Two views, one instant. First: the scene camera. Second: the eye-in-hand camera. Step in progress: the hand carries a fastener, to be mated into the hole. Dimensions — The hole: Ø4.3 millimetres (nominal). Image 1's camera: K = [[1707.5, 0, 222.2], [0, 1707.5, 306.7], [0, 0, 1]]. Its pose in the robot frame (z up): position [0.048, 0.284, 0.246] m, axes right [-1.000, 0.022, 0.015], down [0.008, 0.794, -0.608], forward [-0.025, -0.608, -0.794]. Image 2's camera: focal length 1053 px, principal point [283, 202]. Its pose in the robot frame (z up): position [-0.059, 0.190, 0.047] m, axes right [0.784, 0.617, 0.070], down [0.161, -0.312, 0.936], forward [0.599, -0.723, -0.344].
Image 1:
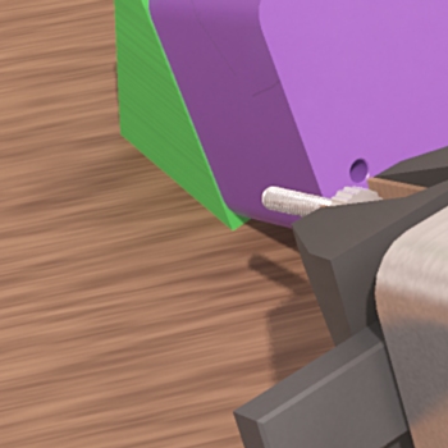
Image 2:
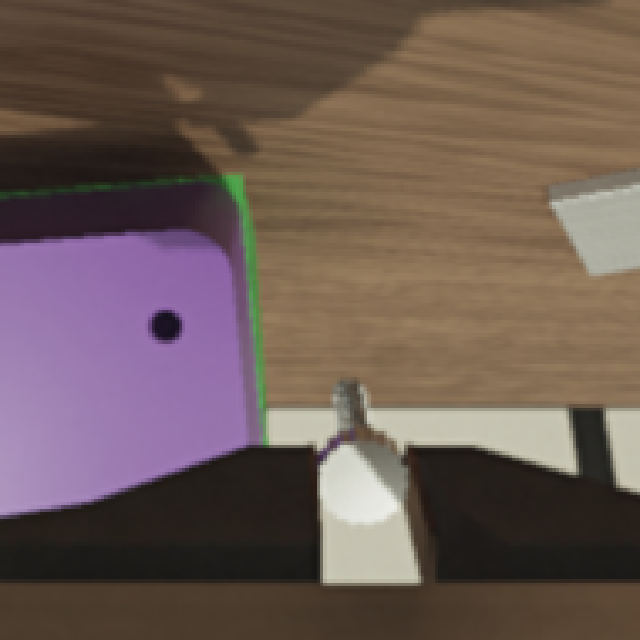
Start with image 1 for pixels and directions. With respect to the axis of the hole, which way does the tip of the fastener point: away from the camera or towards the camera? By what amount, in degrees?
0.0 deg
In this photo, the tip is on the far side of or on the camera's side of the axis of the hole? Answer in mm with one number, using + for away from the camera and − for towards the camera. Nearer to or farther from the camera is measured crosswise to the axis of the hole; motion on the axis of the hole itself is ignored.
-23.5
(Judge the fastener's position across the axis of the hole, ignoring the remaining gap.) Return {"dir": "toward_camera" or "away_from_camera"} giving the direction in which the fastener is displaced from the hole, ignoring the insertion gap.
{"dir": "toward_camera"}
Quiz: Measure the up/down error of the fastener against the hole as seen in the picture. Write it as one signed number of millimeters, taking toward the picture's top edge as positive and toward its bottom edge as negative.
-7.8 mm
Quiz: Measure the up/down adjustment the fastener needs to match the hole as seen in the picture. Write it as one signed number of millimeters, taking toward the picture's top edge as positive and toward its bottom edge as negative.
+7.8 mm
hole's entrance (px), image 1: [359, 171]
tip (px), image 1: [270, 197]
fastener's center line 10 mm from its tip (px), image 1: [306, 205]
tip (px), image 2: [348, 391]
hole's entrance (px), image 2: [165, 325]
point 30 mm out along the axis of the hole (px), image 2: [133, 418]
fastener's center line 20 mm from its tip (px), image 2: [359, 461]
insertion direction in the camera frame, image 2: [0.00, -0.20, 0.98]
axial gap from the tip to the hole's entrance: 6.0 mm
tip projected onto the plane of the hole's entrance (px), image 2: [345, 374]
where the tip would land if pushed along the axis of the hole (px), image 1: [250, 193]
